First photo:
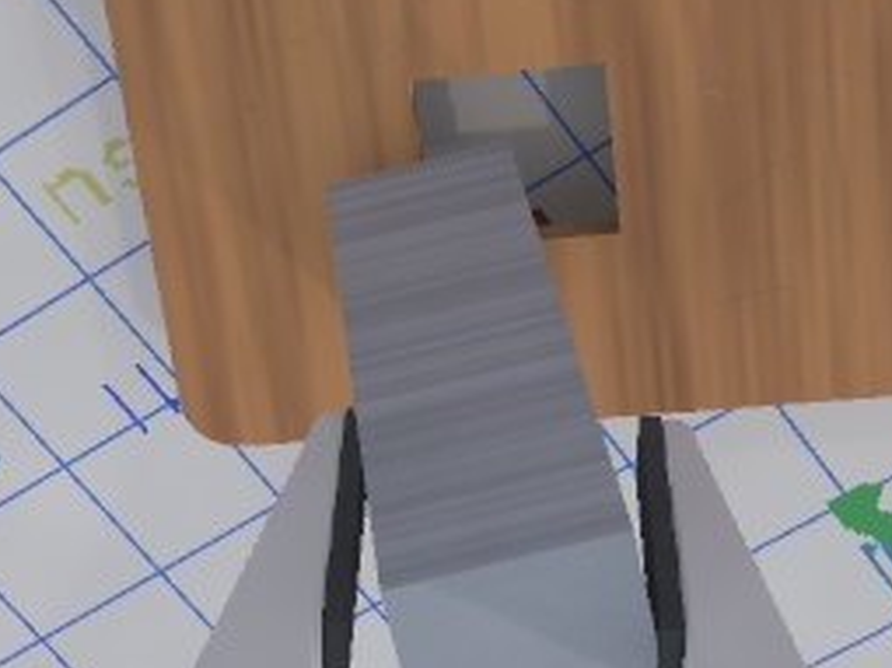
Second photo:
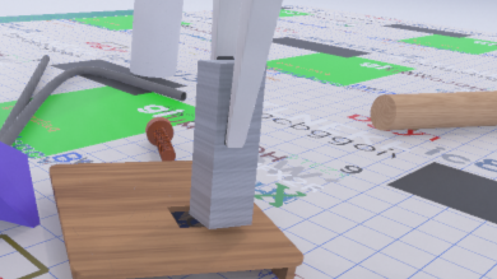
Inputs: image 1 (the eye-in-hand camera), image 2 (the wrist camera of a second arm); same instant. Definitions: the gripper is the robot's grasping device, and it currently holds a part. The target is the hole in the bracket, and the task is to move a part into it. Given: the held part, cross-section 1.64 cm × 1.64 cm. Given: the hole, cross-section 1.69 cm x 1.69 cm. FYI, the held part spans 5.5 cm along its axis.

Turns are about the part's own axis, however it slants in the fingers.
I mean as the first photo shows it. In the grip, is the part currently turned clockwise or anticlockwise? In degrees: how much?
anticlockwise, 12.3°

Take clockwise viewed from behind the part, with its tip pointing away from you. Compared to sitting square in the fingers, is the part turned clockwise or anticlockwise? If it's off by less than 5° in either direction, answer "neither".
anticlockwise
